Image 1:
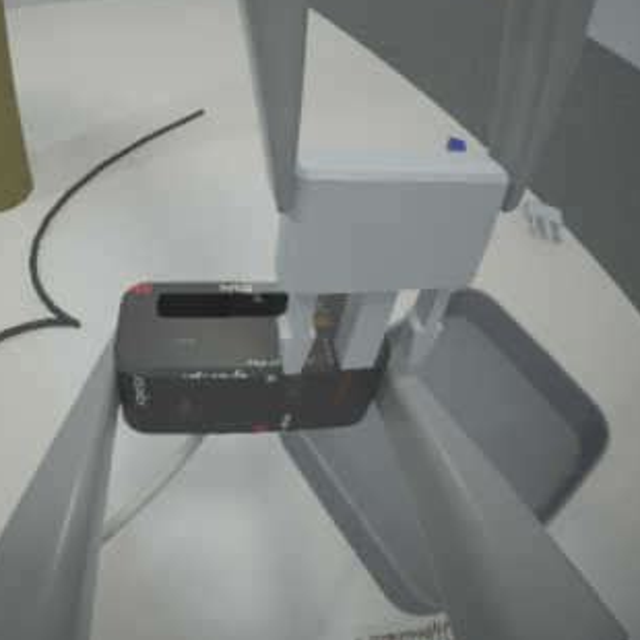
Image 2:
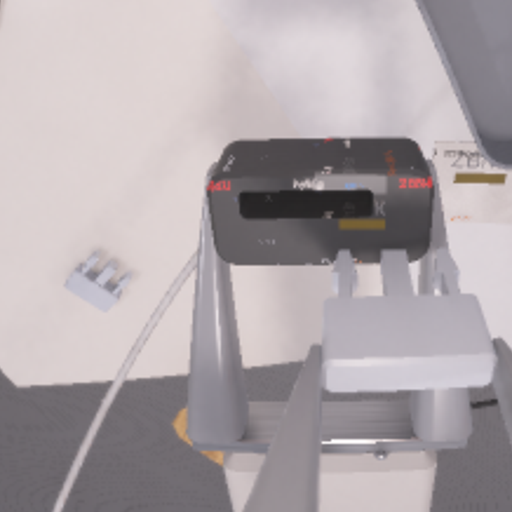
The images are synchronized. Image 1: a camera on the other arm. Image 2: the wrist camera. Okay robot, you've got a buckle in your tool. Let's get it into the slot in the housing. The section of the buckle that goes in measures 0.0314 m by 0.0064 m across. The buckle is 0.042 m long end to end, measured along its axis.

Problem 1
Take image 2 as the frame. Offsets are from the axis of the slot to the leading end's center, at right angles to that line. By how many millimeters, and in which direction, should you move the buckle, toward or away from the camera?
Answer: 17 mm toward the camera

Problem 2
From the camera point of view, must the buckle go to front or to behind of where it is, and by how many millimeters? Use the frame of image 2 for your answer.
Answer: To front, 17 mm

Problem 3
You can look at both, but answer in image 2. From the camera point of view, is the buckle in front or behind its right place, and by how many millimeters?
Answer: Behind, 17 mm

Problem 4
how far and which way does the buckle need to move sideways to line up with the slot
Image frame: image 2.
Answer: 21 mm left

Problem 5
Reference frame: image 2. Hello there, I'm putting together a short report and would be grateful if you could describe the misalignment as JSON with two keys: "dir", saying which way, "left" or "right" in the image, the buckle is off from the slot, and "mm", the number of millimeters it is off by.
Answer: {"dir": "right", "mm": 21}
